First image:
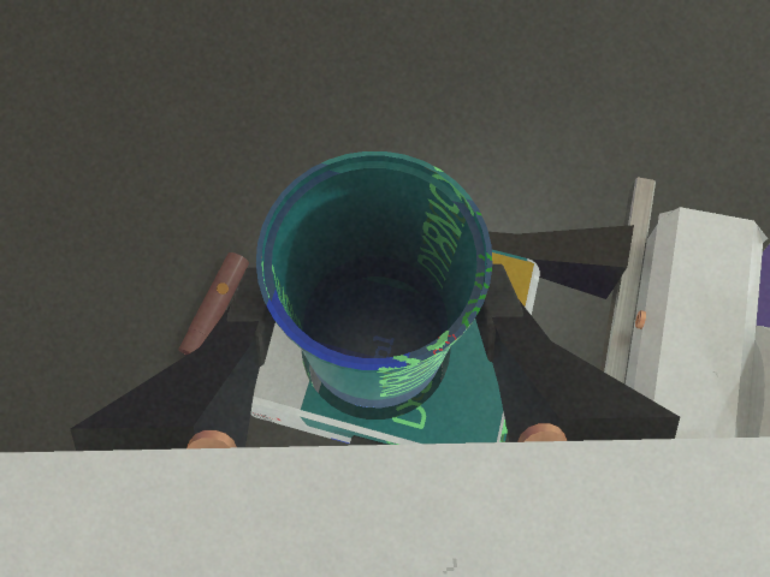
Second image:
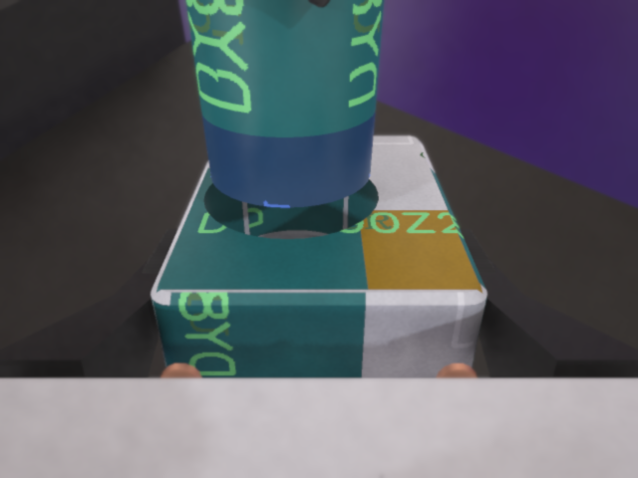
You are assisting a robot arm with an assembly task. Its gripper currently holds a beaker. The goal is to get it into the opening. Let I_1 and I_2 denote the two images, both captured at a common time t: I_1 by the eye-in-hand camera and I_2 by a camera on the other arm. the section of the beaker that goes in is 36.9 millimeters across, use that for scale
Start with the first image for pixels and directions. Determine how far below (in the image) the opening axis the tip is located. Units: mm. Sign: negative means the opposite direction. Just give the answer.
0.0
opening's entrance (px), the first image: (376, 344)
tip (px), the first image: (375, 338)
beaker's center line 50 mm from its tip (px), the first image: (374, 273)
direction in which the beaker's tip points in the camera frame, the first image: [-0.01, 0.33, 0.94]
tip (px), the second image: (291, 169)
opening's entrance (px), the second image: (291, 193)
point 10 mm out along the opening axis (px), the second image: (290, 154)
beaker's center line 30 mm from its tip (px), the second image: (287, 34)
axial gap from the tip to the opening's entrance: 6.1 mm
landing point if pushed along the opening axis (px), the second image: (291, 193)
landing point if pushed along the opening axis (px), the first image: (376, 344)
